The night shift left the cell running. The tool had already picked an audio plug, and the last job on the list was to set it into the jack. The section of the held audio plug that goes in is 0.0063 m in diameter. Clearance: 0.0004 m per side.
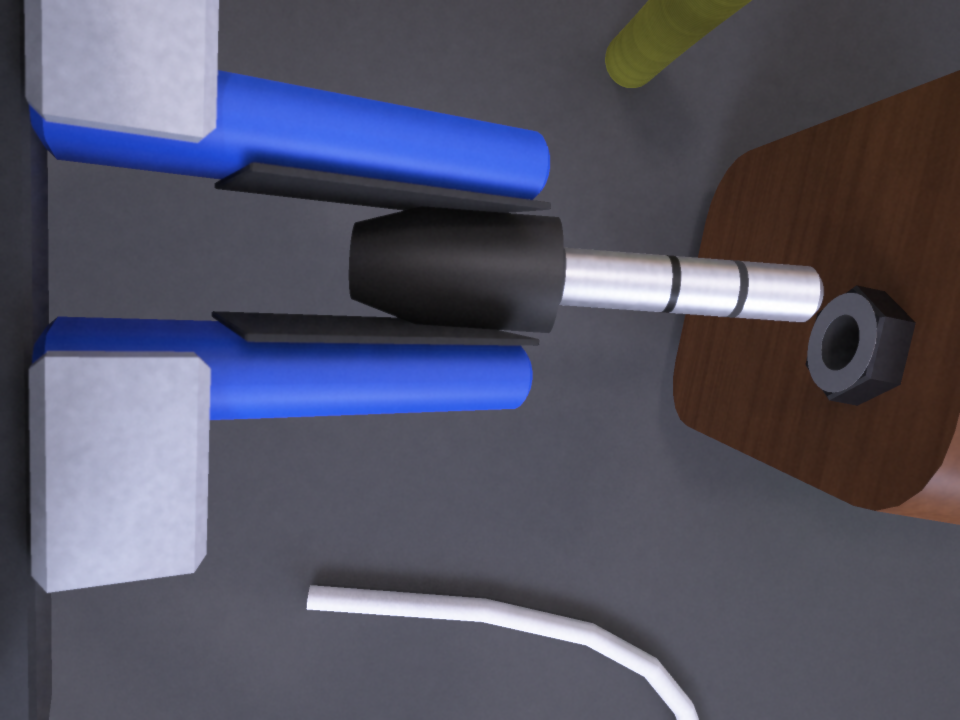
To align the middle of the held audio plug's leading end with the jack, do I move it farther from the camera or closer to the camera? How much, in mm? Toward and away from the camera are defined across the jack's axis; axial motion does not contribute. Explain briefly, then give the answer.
Leading end at [812, 294], jack at [839, 342]
Gap along the axis ≈ 8.8 mm
Pushed straight in, it lands at [881, 309]
Its miss has a component of 31.1 px closer to the camera
Scale that way ≈ 5.5 px/mm
Offset = 31.1 / 5.5 = 5.7 mm
Answer: farther, 5.7 mm
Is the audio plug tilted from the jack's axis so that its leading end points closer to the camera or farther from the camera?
closer
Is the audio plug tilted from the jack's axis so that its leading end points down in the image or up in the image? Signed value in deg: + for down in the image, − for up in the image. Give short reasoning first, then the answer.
Leading end at [812, 294]
50 mm back along its center line: [370, 262]
If it were straight, that would be at [375, 203]
The difference has a component of 59.2 px down in the image
At about 9.52 px/mm, that's 59.2 / 9.52 = 6.2 mm
Its rear end leans asin(6.2 / 50) = 7° that way, so its leading end points up in the image
Answer: -7
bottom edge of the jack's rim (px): [831, 370]
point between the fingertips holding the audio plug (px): [494, 271]
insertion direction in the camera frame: [0.97, 0.18, 0.14]
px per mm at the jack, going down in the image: 8.1
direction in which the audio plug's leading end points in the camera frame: [1.00, 0.06, 0.07]
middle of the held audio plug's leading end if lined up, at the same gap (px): [775, 329]
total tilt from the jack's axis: 8 degrees
